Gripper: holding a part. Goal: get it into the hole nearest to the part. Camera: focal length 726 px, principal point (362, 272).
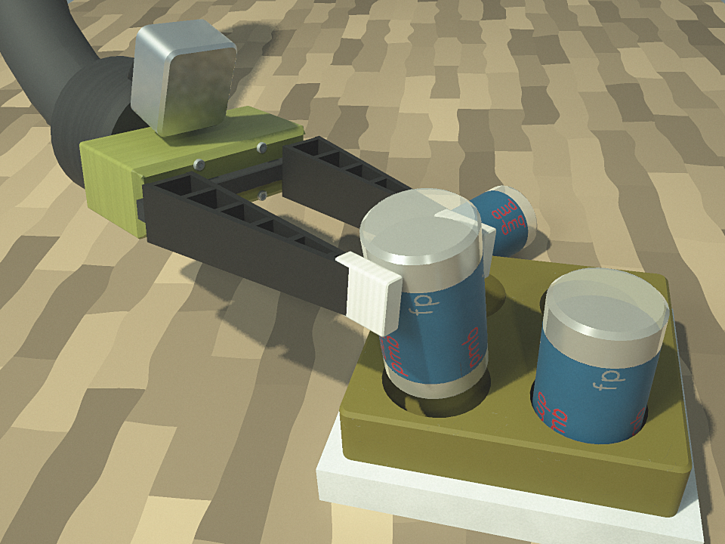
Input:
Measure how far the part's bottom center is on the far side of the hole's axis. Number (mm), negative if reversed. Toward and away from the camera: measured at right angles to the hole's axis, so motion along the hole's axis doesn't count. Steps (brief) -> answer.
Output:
Bottom at (436, 361), hole at (436, 377)
Gap along the axis ≈ 8.5 mm
Pushed straight in, it lands at (435, 377)
Its miss has a component of 1.0 px to the far side
Scale that way ≈ 1.71 px/mm
Offset = 1.0 / 1.71 = 0.6 mm
=> 0.6

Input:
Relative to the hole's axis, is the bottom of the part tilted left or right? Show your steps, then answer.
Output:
Bottom at (436, 361)
50 mm back along its center line: (424, 267)
If it were straight, that would be at (438, 256)
The difference has a component of 13.6 px left
At about 2.82 px/mm, that's 13.6 / 2.82 = 4.8 mm
Its upper end leans asin(4.8 / 50) = 6° that way, so its bottom points right
=> right

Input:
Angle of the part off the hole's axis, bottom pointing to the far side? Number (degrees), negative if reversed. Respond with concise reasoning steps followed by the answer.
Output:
If it were straight, the part would be seen about 48° from end-on
It's seen about 42° from end-on
Its upper end leans 48 - 42 = 6° to the near side, so its bottom points to the far side
=> 6

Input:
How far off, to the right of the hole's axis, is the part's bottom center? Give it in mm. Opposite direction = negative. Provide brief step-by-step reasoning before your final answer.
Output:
Bottom at (436, 361), hole at (436, 377)
Gap along the axis ≈ 8.5 mm
Pushed straight in, it lands at (435, 377)
Its miss has a component of 0.1 px left
Scale that way ≈ 2.49 px/mm
Offset = 0.1 / 2.49 = 0.0 mm
=> 0.0
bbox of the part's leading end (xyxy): [390, 327, 483, 398]
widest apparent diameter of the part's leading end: 93 px
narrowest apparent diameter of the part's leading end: 70 px
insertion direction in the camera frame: [0.04, 0.82, 0.57]
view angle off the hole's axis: 47°
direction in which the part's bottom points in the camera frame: [0.15, 0.74, 0.65]
